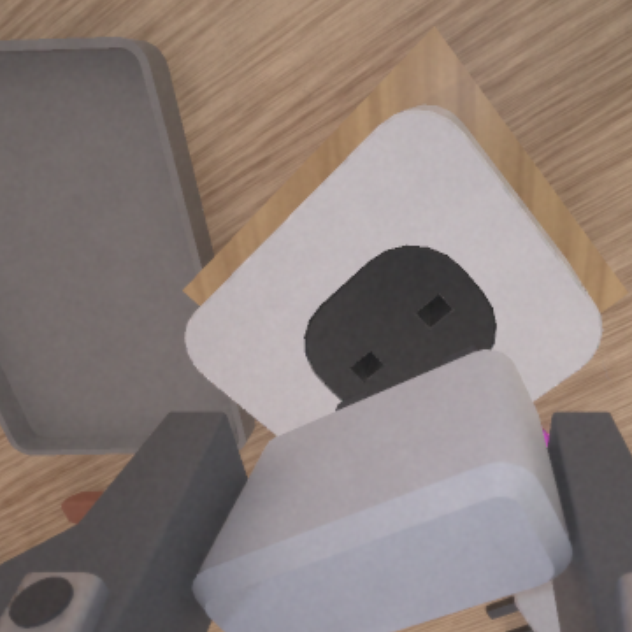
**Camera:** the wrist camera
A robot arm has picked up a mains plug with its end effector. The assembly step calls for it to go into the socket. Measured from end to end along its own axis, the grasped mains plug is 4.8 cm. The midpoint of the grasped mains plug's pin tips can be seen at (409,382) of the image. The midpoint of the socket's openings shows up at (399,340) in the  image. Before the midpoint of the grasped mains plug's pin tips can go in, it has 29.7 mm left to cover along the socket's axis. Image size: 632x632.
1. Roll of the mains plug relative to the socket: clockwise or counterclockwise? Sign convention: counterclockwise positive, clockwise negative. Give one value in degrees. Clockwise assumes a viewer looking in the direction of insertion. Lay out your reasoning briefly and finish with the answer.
Across its tip, its midline runs from (343,410) to (478,352)
Matched to the socket, that would run from (355,424) to (467,336)
So it's rolled about 15° clockwise
Answer: -15
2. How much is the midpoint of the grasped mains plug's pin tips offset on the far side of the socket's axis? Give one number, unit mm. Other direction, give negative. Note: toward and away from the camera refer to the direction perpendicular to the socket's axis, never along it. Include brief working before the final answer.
Tip at (409,382), socket at (399,340)
Gap along the axis ≈ 29.7 mm
Pushed straight in, it lands at (419,322)
Its miss has a component of 21.7 px to the near side
Scale that way ≈ 3.93 px/mm
Offset = 21.7 / 3.93 = 5.5 mm
Answer: -5.5
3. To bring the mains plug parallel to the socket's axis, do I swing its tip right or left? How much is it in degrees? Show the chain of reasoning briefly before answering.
Tip at (409,382)
30 mm back along its center line: (392,485)
If it were straight, that would be at (392,485)
The difference has a component of 0.0 px right
At about 7.3 px/mm, that's 0.0 / 7.3 = 0.0 mm
Its back end leans asin(0.0 / 30) = 0° that way
Answer: 0°
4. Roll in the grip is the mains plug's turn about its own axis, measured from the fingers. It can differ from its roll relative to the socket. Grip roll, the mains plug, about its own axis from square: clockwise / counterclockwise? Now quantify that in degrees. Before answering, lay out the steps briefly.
Across its tip, its midline runs from (343,410) to (478,352)
Square in the fingers, that would run from (333,382) to (485,382)
So it's rolled about 26° counterclockwise
Answer: 26° counterclockwise
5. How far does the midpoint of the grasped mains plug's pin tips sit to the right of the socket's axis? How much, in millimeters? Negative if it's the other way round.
3.7
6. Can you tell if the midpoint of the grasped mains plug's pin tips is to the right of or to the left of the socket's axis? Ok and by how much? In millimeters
3.7 mm right
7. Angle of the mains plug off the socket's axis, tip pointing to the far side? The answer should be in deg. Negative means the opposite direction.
0
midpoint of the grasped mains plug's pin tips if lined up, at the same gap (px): (384,403)
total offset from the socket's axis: 6.6 mm
